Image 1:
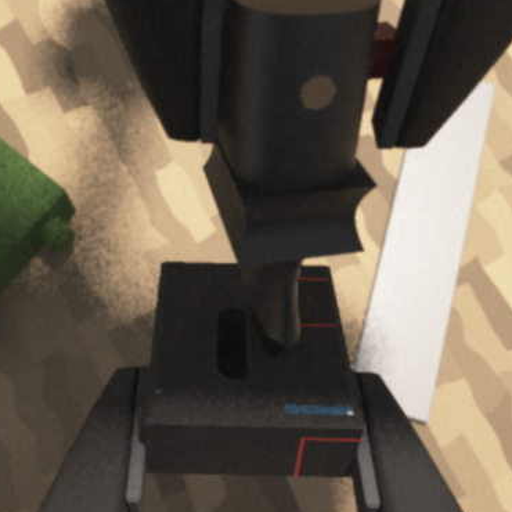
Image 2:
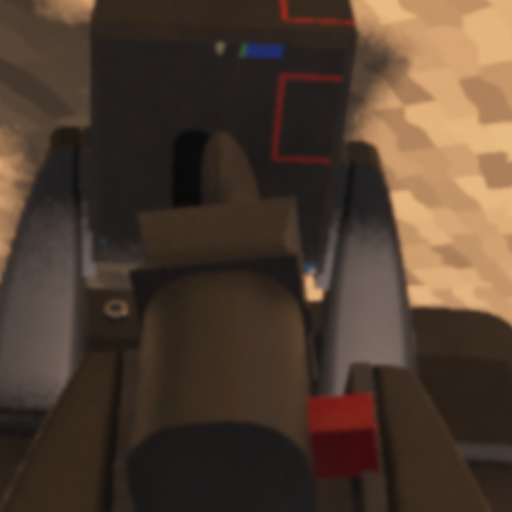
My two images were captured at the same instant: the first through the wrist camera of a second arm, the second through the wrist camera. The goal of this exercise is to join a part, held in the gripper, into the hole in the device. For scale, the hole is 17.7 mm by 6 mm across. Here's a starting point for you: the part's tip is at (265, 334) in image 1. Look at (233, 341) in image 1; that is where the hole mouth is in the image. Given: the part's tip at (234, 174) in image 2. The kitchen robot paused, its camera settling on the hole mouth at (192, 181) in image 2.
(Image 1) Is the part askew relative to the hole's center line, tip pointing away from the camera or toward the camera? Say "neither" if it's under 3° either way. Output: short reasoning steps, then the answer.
If it were straight, the part would be seen about 44° from end-on
It's seen about 45° from end-on
Its back end leans 45 - 44 = 1° away from the camera, so its tip points toward the camera
Answer: neither

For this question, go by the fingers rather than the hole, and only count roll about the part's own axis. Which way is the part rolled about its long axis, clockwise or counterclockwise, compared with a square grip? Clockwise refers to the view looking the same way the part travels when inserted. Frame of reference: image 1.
counterclockwise

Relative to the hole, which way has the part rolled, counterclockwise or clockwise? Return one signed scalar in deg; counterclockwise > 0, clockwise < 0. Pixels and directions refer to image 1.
12

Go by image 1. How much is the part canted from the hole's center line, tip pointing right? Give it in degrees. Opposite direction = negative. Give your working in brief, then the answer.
Tip at (265, 334)
50 mm back along its center line: (286, 71)
If it were straight, that would be at (294, 74)
The difference has a component of 8.3 px left
At about 7.46 px/mm, that's 8.3 / 7.46 = 1.1 mm
Its back end leans asin(1.1 / 50) = 1° that way, so its tip points right
Answer: 1

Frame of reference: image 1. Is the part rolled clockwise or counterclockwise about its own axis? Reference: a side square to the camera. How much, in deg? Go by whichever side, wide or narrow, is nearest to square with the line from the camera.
counterclockwise, 18°

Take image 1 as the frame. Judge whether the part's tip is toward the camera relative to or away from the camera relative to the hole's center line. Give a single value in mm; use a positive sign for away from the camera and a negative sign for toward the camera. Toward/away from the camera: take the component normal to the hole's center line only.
2.4

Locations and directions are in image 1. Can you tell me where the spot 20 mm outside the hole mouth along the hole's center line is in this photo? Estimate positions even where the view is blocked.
(239, 256)

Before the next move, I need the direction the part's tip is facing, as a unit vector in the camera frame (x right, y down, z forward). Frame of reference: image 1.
[0.00, 0.78, 0.63]

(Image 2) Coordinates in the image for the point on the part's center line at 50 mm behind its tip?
(227, 428)

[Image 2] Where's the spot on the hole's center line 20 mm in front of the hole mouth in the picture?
(188, 267)

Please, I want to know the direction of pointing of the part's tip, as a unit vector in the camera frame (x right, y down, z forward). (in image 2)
[0.08, -0.54, 0.84]

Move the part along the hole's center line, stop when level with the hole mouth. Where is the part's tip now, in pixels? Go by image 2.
(234, 173)

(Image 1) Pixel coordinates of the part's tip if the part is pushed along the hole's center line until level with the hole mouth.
(265, 335)

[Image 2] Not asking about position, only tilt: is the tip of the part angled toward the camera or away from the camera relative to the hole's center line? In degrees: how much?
away, 1°
